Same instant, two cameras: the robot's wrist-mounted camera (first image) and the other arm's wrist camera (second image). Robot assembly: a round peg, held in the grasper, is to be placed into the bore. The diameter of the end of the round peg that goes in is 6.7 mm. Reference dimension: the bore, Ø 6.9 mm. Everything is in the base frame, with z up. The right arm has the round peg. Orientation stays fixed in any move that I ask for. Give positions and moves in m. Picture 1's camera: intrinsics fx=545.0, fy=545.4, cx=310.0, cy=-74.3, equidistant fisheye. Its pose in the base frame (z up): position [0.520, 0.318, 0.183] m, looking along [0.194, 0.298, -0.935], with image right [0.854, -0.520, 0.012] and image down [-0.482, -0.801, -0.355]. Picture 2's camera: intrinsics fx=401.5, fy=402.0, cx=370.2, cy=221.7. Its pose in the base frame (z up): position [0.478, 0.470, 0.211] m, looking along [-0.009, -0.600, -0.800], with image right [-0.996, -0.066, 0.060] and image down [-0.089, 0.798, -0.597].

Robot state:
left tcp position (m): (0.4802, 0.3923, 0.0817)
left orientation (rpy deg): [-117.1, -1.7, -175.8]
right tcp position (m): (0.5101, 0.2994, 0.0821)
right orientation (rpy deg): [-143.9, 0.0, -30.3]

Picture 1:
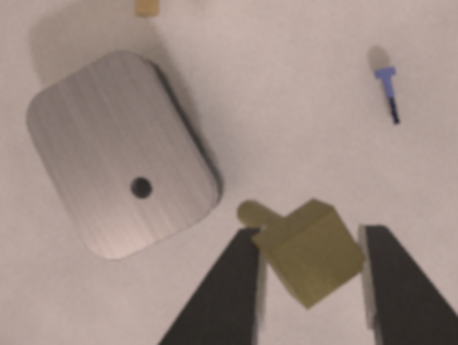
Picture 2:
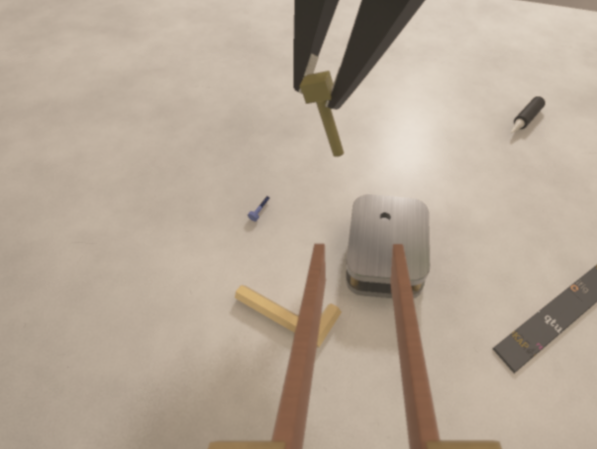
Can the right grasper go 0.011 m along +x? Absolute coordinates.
(0.5211, 0.2994, 0.0821)
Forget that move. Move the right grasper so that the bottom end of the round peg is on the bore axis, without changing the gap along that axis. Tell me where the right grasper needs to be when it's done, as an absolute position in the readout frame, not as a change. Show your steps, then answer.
Now at (0.5101, 0.2994, 0.0821)
Move by (-0.0297, 0.0186, 0.0000)
x: 0.5101 - 0.0297 = 0.4804
y: 0.2994 + 0.0186 = 0.3180
z: 0.0821 + 0.0000 = 0.0821
=> (0.4804, 0.3180, 0.0821)
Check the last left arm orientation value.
[-117.1, -1.7, -175.8]
